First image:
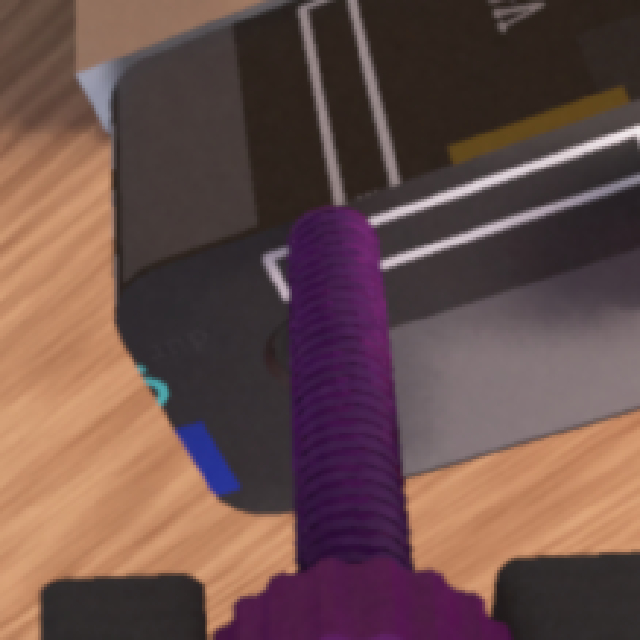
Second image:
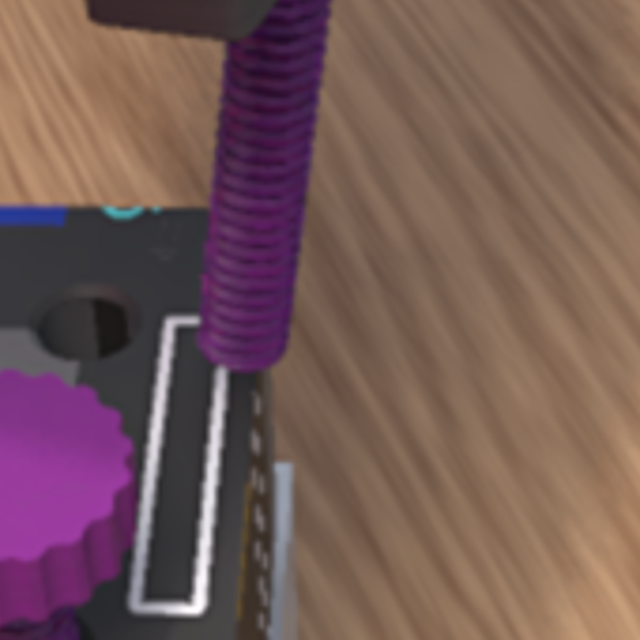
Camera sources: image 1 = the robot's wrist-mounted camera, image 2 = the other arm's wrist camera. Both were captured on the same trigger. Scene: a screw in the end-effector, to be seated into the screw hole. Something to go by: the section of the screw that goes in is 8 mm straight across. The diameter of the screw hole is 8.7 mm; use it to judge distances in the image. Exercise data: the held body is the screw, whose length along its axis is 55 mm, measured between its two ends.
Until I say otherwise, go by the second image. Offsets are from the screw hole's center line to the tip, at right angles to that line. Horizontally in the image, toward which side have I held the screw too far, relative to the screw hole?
The right.
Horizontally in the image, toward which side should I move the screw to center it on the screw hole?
The left.
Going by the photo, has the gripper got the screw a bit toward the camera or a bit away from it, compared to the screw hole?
A bit toward the camera, 8.2 mm.
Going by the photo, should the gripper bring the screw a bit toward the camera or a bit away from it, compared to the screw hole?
A bit away from the camera, 8.2 mm.
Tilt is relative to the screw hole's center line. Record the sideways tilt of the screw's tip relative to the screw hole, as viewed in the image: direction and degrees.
Left, 7°
